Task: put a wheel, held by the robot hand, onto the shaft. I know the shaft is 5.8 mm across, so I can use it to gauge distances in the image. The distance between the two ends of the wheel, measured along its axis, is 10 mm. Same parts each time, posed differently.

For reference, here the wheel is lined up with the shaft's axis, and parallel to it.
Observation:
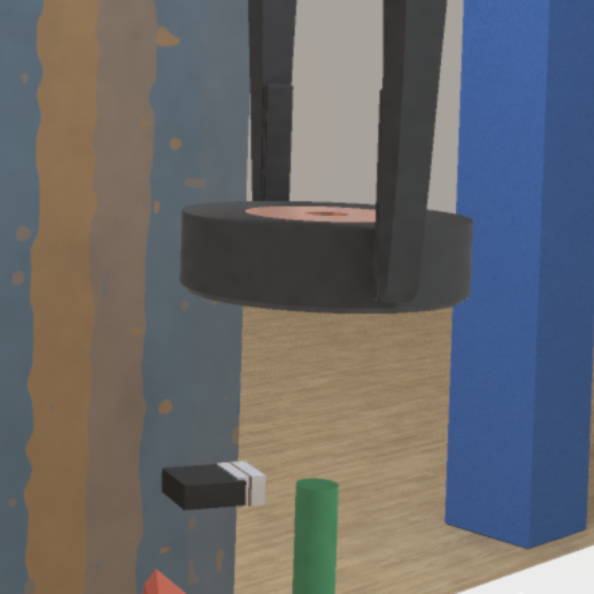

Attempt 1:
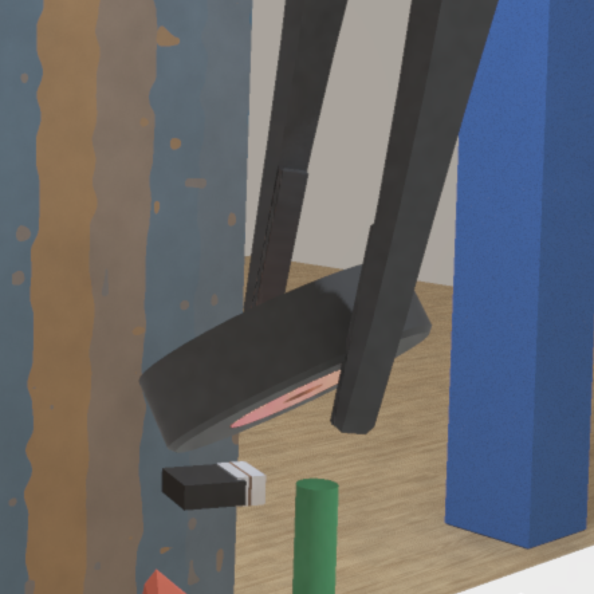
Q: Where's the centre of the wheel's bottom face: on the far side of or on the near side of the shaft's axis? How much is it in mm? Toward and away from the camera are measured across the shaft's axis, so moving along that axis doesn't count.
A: Near side, 2.0 mm
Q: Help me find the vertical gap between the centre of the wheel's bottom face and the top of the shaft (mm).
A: 12.7 mm

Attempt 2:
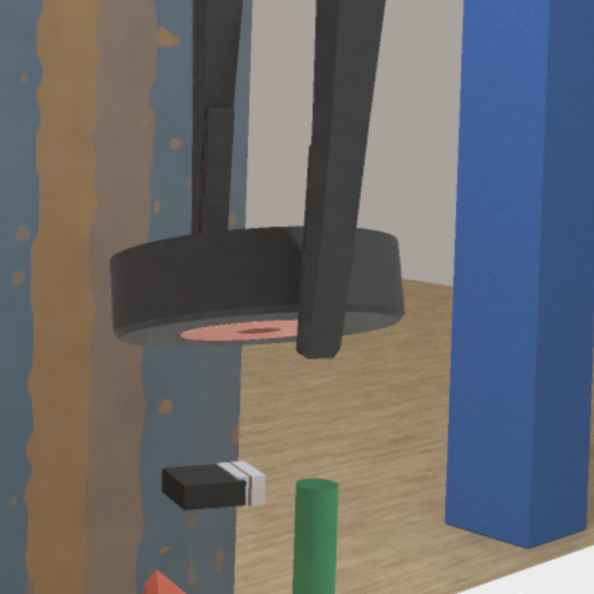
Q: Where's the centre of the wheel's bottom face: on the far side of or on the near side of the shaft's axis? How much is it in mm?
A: Near side, 2.9 mm
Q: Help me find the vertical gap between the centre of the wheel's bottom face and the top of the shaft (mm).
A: 21.0 mm

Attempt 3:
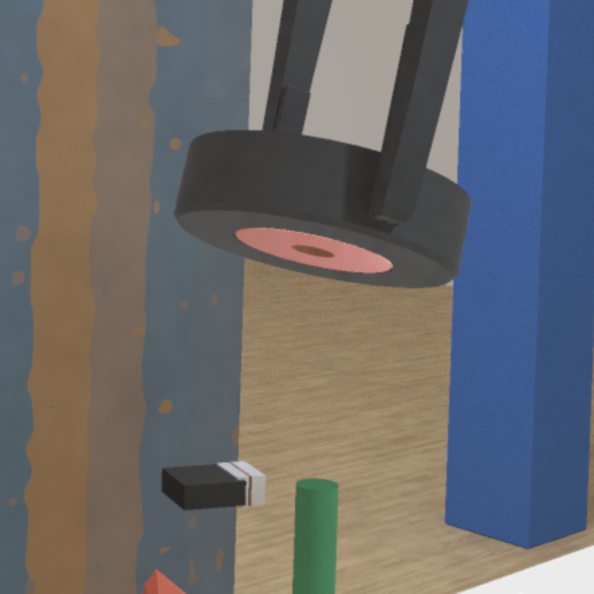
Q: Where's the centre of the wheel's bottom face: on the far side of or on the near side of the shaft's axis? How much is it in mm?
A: Near side, 0.4 mm
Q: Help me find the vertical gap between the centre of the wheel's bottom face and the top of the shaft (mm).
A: 31.7 mm

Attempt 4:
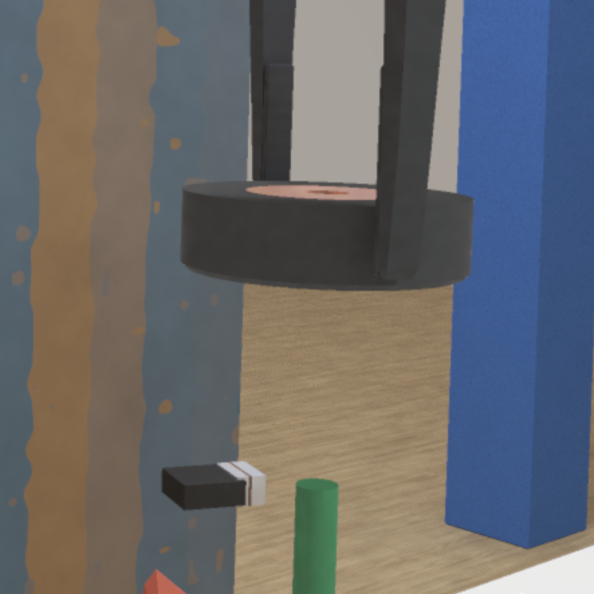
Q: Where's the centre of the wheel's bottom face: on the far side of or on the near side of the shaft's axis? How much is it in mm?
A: 0.0 mm
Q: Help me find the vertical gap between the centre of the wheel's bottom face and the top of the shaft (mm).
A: 29.1 mm

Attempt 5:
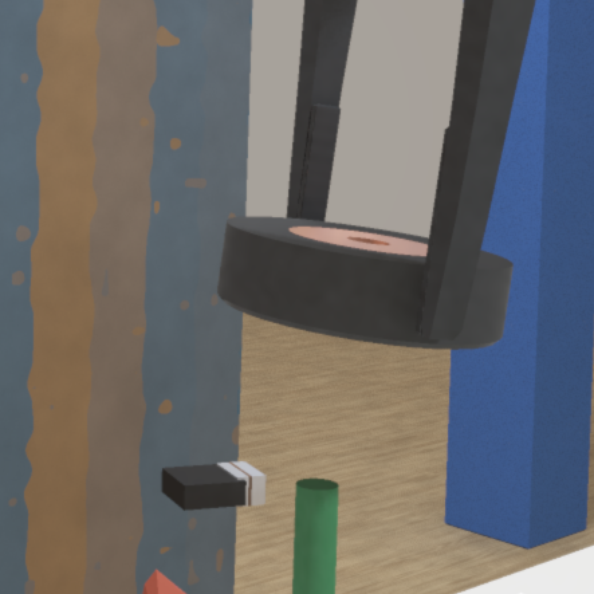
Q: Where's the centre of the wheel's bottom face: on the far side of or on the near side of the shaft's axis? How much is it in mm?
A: Far side, 2.5 mm
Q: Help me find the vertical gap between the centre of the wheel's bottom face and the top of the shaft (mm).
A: 22.6 mm

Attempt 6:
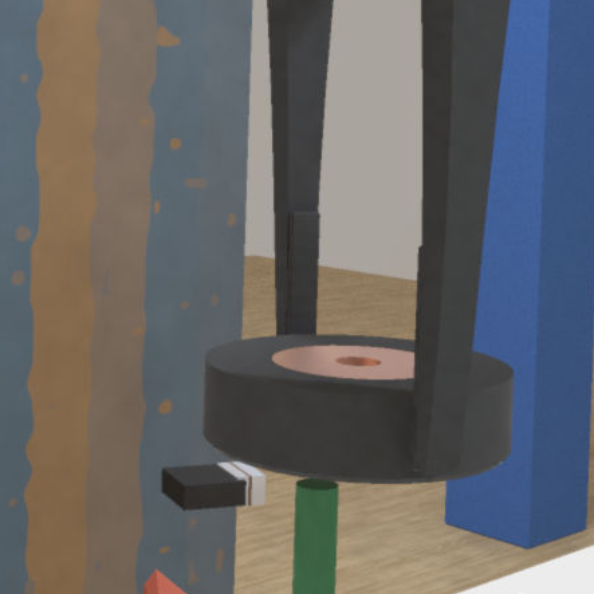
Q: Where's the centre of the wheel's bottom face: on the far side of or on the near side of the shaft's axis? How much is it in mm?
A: Near side, 10.8 mm
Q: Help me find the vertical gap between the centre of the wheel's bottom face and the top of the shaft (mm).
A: 8.5 mm

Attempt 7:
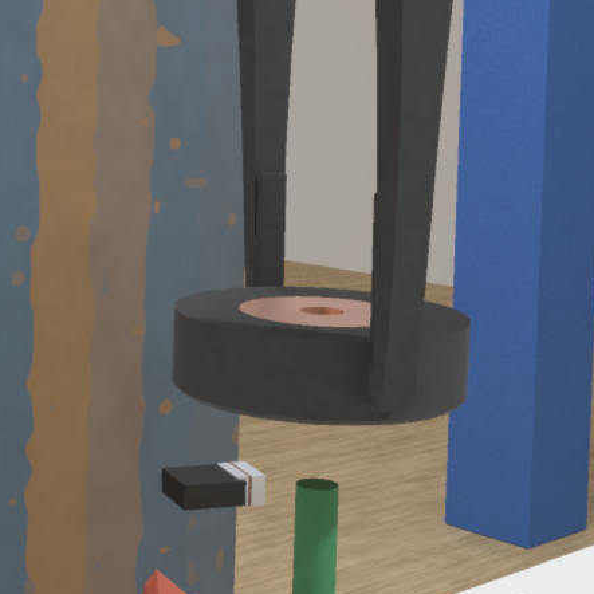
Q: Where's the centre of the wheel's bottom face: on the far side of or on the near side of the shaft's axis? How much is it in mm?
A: Near side, 3.6 mm
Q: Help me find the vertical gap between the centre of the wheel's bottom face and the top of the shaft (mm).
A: 13.7 mm
